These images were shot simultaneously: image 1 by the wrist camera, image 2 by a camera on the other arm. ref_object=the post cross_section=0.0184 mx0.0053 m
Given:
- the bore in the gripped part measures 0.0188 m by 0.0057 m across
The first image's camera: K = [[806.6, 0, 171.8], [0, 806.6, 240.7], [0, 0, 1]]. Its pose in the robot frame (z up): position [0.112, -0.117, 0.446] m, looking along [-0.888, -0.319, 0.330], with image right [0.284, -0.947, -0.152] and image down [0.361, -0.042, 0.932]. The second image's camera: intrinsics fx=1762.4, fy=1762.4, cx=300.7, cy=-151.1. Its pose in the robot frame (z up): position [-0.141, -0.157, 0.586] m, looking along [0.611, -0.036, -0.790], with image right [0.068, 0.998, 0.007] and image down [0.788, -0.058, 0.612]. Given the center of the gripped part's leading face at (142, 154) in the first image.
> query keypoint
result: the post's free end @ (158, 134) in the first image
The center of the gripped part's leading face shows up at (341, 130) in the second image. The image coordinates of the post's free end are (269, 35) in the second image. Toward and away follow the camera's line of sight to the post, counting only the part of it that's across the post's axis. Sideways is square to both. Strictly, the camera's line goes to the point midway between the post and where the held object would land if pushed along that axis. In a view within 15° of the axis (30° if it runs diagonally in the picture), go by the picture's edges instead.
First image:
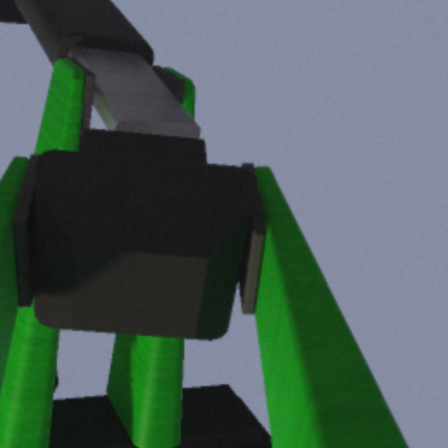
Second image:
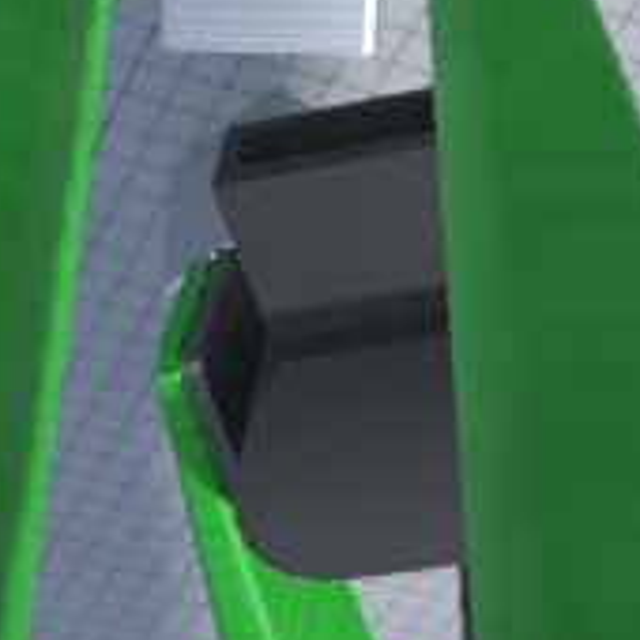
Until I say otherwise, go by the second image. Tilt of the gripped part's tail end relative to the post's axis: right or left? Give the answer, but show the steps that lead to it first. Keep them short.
Leading end at (341, 130)
30 mm back along its center line: (434, 404)
If it were straight, that would be at (328, 400)
The difference has a component of 104.9 px right
At about 10.88 px/mm, that's 104.9 / 10.88 = 9.6 mm
Its tail end leans asin(9.6 / 30) = 19° that way, so its leading end points left
Final answer: right
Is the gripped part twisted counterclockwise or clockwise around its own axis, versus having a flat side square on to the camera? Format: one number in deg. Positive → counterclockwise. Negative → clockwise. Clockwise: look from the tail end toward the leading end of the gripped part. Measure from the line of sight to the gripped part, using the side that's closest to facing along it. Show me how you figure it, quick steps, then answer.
Across its leading end, its midline runs from (217, 154) to (469, 105)
Square to the camera, that would run from (216, 173) to (466, 87)
So it's rolled about 16° counterclockwise
Final answer: 16
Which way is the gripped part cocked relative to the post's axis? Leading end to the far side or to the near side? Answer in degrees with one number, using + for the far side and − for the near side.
3
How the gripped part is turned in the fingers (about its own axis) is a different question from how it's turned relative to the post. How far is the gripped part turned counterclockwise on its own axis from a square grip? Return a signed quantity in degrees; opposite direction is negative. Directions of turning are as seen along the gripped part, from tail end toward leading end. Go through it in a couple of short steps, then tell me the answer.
Across its leading end, its midline runs from (217, 154) to (469, 105)
Square in the fingers, that would run from (219, 150) to (469, 110)
So it's rolled about 3° clockwise
Final answer: -3
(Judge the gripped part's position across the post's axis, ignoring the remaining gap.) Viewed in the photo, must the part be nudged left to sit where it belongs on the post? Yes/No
Yes
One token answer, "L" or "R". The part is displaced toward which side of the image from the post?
R
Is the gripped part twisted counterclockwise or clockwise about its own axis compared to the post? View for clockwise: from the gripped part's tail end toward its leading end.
counterclockwise
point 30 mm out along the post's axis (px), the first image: (215, 212)
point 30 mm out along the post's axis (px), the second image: (261, 319)
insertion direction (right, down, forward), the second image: [0.03, -0.90, -0.43]
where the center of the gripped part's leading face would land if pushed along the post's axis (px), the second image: (346, 37)
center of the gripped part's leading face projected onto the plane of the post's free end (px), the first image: (128, 132)
